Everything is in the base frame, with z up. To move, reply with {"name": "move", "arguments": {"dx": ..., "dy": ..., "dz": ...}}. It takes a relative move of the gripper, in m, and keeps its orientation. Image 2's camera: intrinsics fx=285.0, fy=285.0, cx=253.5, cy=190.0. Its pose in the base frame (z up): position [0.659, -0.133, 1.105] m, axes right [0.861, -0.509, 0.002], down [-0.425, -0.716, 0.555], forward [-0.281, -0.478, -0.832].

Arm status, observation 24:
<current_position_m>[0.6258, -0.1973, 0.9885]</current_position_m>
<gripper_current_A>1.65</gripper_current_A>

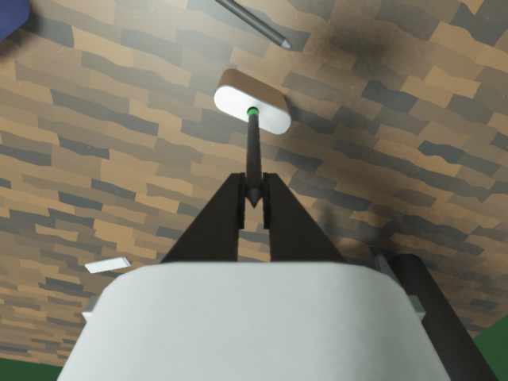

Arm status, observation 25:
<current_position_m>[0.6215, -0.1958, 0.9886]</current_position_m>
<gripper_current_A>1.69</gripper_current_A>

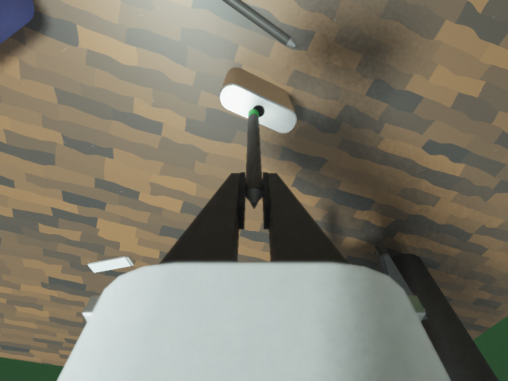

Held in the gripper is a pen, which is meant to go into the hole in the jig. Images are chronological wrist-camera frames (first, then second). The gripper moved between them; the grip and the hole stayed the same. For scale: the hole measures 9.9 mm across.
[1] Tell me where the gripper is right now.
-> [0.6215, -0.1958, 0.9886]
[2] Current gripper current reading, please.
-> 1.69 A
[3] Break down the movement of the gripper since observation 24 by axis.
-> [-0.0043, 0.0015, 0.0001]
